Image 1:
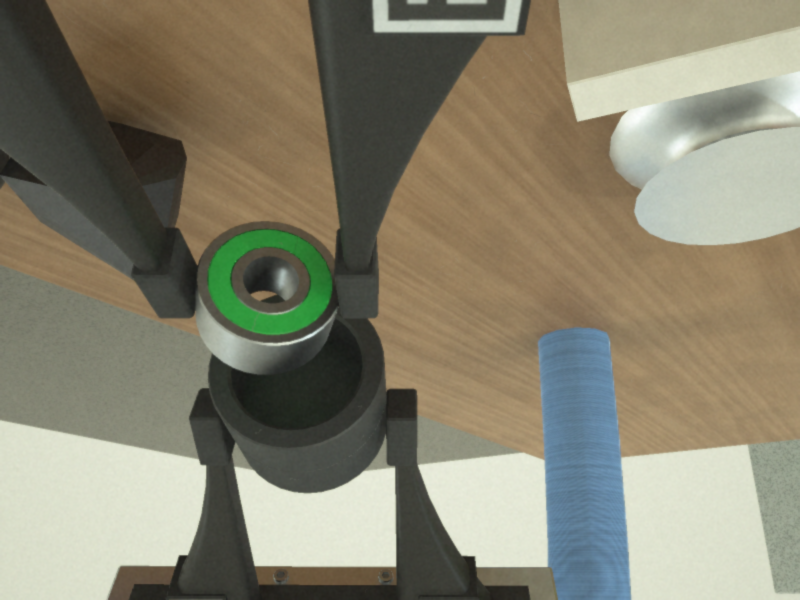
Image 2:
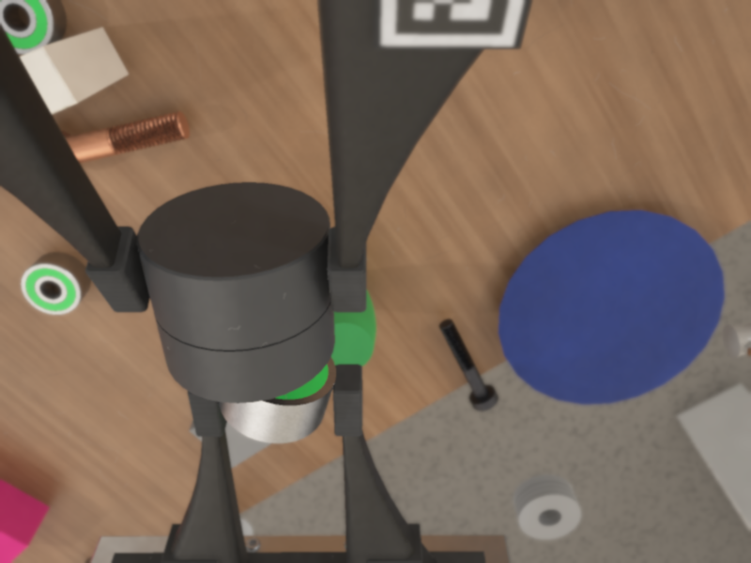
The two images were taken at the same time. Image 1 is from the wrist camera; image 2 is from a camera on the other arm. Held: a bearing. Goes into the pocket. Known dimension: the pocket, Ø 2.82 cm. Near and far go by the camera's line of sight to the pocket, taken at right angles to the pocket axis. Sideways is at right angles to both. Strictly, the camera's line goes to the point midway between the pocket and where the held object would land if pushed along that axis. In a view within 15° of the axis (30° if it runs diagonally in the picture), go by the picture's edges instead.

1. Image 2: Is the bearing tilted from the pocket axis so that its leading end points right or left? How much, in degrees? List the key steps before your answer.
Leading end at [282, 364]
10 mm back along its center line: [274, 393]
If it were straight, that would be at [285, 393]
The difference has a component of 10.1 px left
At about 4.0 px/mm, that's 10.1 / 4.0 = 2.5 mm
Its tail end leans asin(2.5 / 10) = 14° that way, so its leading end points right
So: 14 deg right
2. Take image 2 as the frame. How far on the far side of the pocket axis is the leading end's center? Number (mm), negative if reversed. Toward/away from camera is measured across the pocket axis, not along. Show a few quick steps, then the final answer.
Image 2: leading end at [282, 364], pocket at [251, 343]
Image 1: leading end at [265, 313], pocket at [296, 364]
Let g be the gap along the axis, d the offset away from image 2's camera, and s the offset to the right in image 2
s ≈ 6.3 mm
In image 2 it looks 6.2 mm out along the axis: 0.76 g - 0.64 d + 0.02 s = 6.2
In image 1 it looks 11.9 mm out along the axis: 0.46 g + 0.76 d + 0.46 s = 11.9
Solving: g = 11.9 mm, d = 4.6 mm
So: 4.6
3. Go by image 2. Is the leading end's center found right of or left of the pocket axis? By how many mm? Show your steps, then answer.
Leading end at [282, 364], pocket at [251, 343]
Gap along the axis ≈ 11.8 mm
Pushed straight in, it lands at [278, 327]
Its miss has a component of 28.0 px right
Scale that way ≈ 4.41 px/mm
Offset = 28.0 / 4.41 = 6.3 mm
So: 6.3 mm right
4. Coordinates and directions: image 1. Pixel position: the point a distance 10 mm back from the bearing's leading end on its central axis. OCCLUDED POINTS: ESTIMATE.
[269, 288]
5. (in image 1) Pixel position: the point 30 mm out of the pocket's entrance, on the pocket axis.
[273, 289]
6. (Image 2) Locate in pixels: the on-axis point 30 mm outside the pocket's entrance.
[264, 433]
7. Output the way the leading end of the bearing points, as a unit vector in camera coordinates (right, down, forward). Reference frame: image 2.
[0.26, -0.80, -0.55]
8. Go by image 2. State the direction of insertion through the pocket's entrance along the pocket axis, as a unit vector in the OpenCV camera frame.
[0.01, -0.81, -0.58]
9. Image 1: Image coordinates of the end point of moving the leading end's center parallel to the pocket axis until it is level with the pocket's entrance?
[274, 340]
